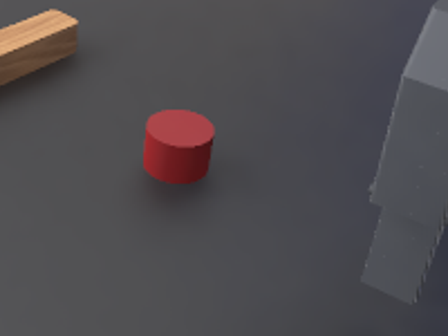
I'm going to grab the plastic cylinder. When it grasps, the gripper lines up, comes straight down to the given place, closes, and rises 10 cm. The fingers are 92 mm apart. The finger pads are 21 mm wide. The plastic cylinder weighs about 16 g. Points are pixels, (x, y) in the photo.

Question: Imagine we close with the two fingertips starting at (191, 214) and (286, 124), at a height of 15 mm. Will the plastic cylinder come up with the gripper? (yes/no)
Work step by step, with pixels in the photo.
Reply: Way in: clear.
Between the pads: nothing. They close 8 mm to the side of it.
Answer: no
